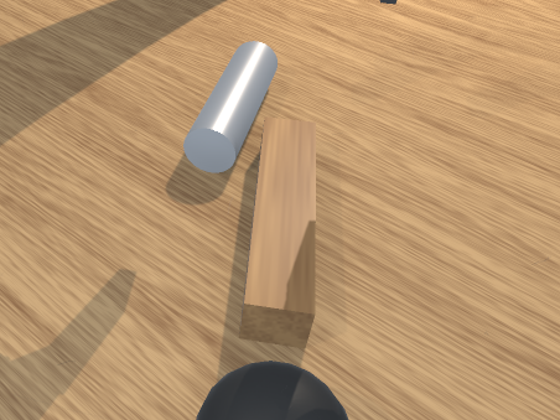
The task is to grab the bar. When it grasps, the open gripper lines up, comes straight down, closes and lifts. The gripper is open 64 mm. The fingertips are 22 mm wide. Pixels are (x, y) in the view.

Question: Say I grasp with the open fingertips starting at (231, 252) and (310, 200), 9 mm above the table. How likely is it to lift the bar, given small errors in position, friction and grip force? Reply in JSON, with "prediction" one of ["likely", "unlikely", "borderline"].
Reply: {"prediction": "unlikely"}
